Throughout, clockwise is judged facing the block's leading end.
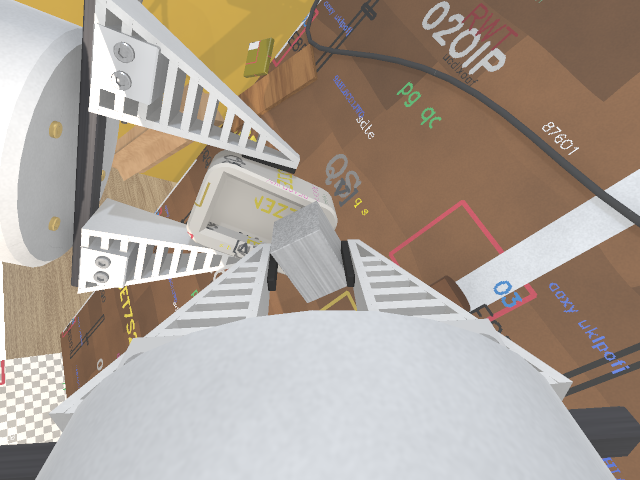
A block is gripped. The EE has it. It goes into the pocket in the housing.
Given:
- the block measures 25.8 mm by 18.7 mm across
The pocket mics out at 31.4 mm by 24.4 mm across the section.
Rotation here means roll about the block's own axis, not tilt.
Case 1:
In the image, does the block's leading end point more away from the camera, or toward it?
Away
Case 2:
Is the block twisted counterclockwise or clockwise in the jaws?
Clockwise
